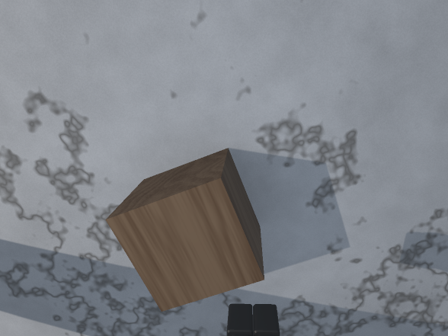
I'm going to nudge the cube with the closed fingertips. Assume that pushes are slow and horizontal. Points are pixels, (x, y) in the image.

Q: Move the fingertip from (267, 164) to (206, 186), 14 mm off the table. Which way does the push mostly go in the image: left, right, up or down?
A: left

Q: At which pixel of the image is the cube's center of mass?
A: (197, 223)

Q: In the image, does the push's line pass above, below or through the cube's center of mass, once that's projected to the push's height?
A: Above it

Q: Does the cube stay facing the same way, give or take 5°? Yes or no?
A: No
